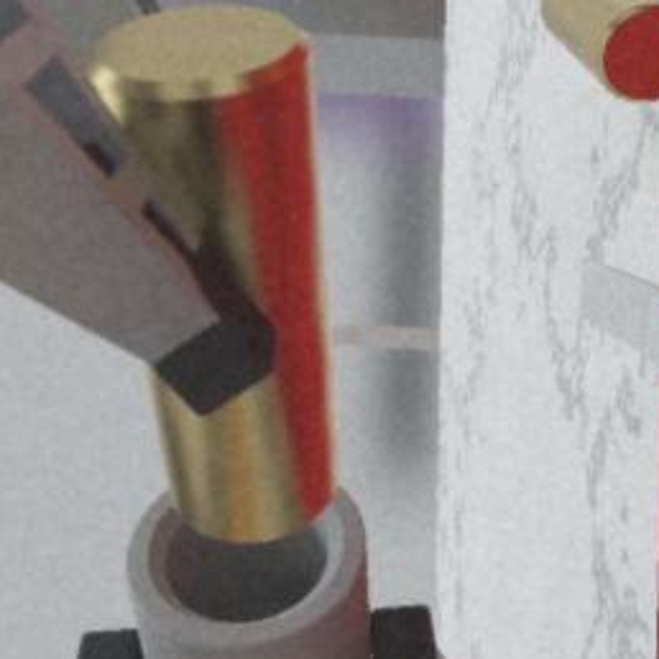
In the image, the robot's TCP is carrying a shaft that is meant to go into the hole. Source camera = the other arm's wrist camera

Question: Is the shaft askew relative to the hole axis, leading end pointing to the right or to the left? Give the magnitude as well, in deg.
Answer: 0°
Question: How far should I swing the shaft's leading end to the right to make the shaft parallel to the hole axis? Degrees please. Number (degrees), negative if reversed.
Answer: 0
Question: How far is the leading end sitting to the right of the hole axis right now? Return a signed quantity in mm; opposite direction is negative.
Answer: 2.3
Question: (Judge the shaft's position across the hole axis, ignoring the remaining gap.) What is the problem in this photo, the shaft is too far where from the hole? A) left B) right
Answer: B
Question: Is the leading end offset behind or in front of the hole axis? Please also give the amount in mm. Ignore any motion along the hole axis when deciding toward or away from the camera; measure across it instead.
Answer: Behind, 0.4 mm
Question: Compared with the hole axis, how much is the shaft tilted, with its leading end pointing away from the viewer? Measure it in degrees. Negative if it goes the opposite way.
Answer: 1
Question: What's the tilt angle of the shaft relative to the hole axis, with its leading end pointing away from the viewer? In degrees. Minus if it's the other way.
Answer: 1
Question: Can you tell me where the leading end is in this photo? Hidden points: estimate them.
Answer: (255, 481)
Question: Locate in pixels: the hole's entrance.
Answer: (246, 542)
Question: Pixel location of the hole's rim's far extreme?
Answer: (238, 482)
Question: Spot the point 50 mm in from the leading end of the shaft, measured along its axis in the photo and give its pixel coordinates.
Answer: (209, 129)
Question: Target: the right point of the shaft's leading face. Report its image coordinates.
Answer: (330, 468)
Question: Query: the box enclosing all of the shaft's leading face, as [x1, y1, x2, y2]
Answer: [180, 428, 330, 541]
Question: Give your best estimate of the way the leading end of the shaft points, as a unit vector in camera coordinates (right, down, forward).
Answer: [0.05, 0.85, 0.53]
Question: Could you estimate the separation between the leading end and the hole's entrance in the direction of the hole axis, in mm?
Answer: 10.3 mm
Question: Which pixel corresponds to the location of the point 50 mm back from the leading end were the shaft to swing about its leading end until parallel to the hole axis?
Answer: (211, 126)
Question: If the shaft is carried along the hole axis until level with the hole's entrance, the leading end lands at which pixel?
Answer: (262, 537)
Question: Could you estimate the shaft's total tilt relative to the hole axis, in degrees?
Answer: 1°
